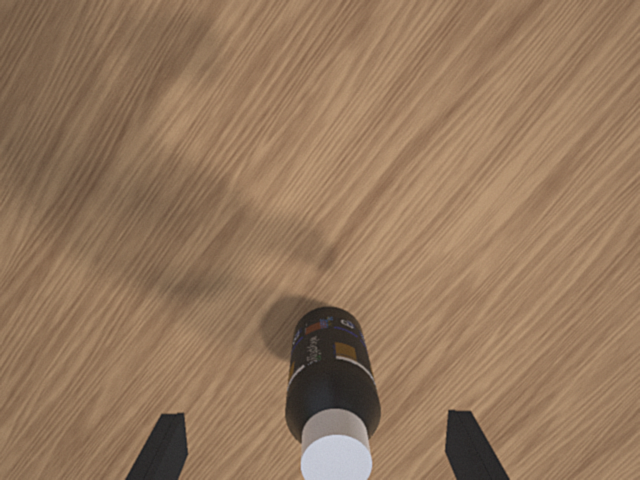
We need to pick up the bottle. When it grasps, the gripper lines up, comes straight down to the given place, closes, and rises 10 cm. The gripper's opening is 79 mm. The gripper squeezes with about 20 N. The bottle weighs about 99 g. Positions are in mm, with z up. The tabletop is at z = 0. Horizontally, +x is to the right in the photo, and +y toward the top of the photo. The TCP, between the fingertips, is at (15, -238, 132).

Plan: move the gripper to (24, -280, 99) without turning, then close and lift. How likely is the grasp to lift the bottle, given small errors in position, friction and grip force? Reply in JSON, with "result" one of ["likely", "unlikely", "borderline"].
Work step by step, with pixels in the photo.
Open fingertips: (240, 464) and (434, 462)
Their height above the table: 99 mm
Way in: clear.
The fingers overlap it by 5 mm from their tips.
Width at the pads: 27 mm
Once gripped, the pads press on it head-on.
Weight: about 99 g
Center of mass: (330, 379), 4 mm horizontally from the middle of where it's gripped
The pads can hold that.
Answer: {"result": "likely"}

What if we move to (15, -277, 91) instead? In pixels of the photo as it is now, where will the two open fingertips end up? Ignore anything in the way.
(223, 444) and (409, 442)

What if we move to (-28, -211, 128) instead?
(35, 349) and (303, 347)
